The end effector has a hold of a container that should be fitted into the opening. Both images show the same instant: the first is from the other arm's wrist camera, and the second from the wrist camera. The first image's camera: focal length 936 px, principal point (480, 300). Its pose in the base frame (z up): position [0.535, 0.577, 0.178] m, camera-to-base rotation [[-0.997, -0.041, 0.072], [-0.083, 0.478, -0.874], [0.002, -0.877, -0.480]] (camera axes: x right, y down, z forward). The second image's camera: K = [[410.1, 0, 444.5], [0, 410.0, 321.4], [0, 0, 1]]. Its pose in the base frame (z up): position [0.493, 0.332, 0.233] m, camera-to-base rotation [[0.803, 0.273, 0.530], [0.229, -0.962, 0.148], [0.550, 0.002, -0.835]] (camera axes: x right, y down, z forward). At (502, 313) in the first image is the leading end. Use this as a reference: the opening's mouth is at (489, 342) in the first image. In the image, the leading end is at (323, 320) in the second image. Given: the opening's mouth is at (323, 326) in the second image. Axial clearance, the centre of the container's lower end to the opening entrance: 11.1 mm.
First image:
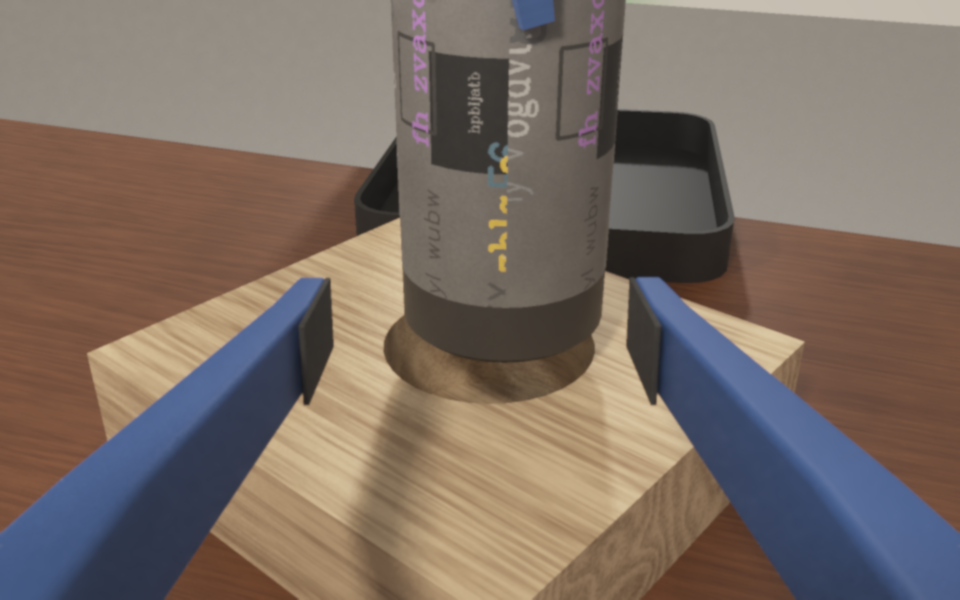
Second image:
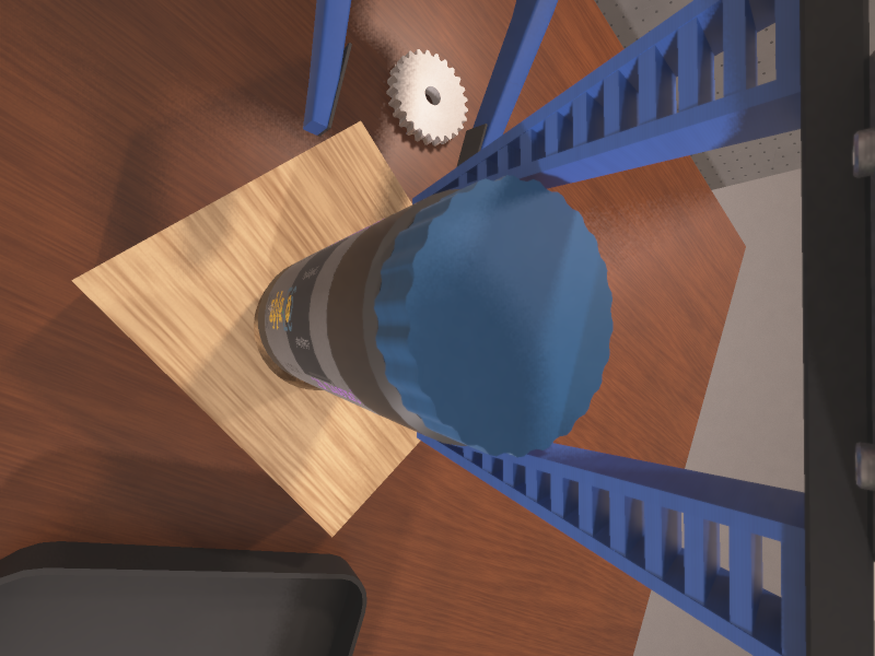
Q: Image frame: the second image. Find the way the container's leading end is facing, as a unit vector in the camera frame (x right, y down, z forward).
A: [-0.55, 0.00, 0.84]
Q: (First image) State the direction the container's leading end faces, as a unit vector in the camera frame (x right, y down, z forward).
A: [0.00, 0.88, 0.48]
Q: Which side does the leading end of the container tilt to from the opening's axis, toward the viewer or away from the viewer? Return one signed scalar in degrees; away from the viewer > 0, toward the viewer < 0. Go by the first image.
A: 0
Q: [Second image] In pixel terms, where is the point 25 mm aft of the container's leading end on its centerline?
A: (342, 319)
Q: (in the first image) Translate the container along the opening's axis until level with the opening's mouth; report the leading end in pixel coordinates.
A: (502, 346)
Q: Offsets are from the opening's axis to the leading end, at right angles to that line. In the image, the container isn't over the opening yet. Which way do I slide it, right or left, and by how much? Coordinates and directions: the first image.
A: Left, 3.8 mm
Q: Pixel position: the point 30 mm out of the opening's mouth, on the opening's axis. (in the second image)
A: (345, 326)
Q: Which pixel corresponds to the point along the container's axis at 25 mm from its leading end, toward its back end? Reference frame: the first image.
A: (503, 232)
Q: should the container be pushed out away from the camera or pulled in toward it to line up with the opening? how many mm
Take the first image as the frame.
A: pushed out away from the camera, 2.0 mm
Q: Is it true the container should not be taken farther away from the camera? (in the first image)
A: No
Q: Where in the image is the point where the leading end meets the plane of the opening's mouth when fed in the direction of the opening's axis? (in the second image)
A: (316, 320)
